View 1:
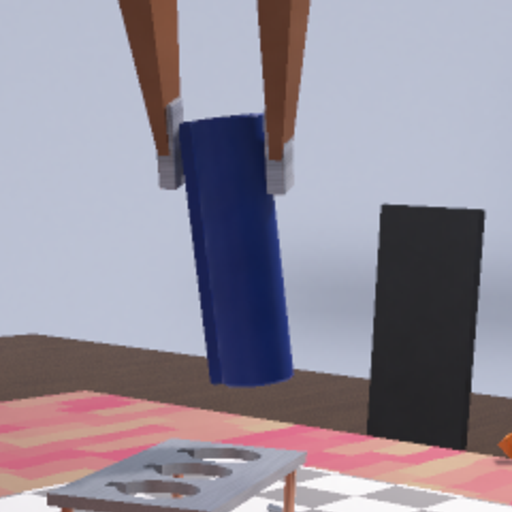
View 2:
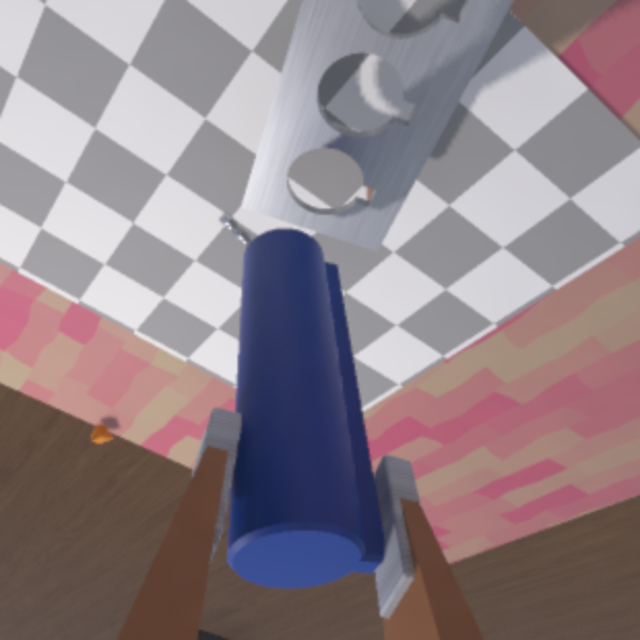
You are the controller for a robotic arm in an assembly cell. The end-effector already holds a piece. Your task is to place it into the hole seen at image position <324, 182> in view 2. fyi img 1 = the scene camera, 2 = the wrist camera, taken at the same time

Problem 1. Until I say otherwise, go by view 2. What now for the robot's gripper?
Swing the piece's back end 9° left and 3° farther from the camera, pivoting on its tip. Shift the piece 11 mm right and 19 mm closer to the camera. Then push it straight in.
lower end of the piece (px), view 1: [258, 380]
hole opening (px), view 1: [224, 454]
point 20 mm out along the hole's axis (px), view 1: [226, 408]
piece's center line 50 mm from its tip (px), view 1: [244, 266]
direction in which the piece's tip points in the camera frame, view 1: [0.11, 0.96, 0.27]
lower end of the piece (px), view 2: [283, 259]
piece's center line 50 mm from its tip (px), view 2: [287, 355]
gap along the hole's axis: 30 mm
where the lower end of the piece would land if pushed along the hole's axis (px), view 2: [292, 215]
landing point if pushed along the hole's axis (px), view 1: [255, 448]
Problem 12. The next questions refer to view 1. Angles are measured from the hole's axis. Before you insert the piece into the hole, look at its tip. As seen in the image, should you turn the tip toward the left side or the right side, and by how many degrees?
The left side, 9 degrees
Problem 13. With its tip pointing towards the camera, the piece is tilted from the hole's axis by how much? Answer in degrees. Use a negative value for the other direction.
-1
